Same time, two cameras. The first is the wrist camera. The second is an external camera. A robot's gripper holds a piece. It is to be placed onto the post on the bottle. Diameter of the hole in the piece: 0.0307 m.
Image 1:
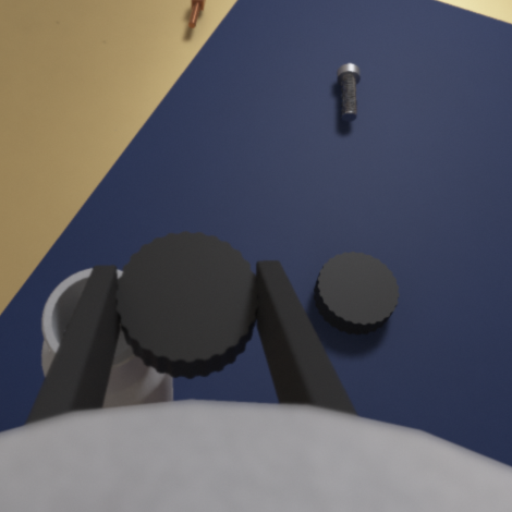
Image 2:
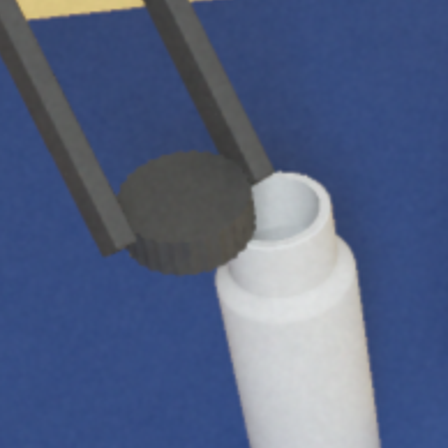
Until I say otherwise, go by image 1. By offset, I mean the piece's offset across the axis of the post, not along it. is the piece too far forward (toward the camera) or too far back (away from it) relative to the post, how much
too far forward, 5 mm
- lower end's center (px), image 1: x=187, y=312
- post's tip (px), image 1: x=97, y=316
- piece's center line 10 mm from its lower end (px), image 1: x=187, y=295
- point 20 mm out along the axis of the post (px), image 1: x=88, y=282
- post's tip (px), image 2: x=274, y=209
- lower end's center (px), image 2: x=189, y=228
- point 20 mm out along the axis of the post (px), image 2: x=264, y=152
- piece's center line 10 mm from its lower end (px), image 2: x=184, y=199
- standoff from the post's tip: 6 mm
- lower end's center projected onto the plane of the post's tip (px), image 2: x=193, y=244
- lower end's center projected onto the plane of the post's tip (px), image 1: x=187, y=321
